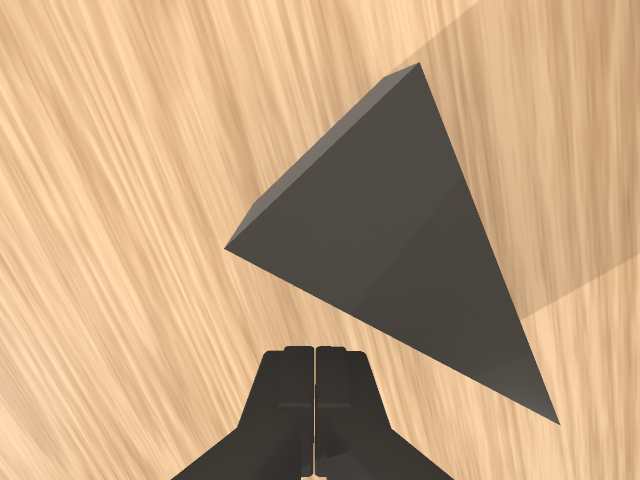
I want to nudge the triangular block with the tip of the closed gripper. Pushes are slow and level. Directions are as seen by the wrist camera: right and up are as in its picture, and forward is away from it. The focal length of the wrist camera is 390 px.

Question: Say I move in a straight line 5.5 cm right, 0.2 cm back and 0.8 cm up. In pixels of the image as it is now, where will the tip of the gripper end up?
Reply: [558, 346]

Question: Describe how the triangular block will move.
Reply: It slides, and turns counterclockwise by about 25° (seen from above).

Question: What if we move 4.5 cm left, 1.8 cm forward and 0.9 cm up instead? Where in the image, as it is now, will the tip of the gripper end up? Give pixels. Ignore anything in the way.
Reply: [155, 321]

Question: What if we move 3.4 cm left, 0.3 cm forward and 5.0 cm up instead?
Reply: [173, 167]

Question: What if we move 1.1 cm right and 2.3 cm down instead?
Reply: [361, 477]
